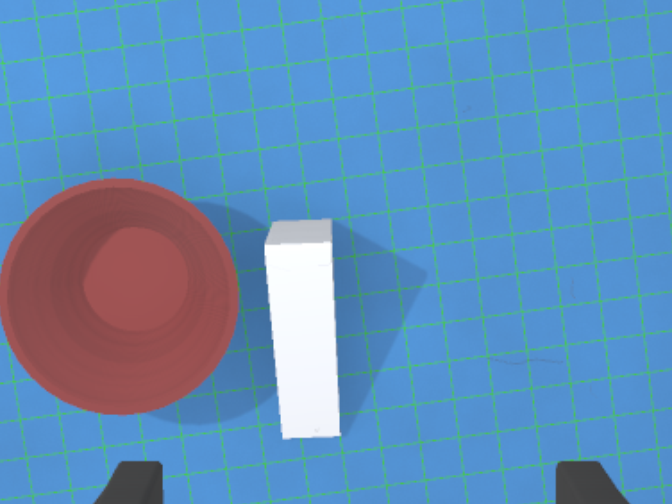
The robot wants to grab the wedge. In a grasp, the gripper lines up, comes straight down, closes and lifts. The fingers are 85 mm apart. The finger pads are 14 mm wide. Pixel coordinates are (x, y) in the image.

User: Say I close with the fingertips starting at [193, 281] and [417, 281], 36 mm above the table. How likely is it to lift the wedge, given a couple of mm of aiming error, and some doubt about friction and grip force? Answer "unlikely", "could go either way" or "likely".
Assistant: likely
